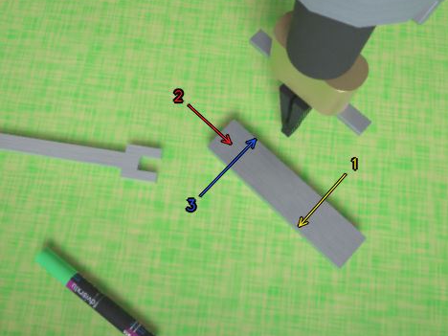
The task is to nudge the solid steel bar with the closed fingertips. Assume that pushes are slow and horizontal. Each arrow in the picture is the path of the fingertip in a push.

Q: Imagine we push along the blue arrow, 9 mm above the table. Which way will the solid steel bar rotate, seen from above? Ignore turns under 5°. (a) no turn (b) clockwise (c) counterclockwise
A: b
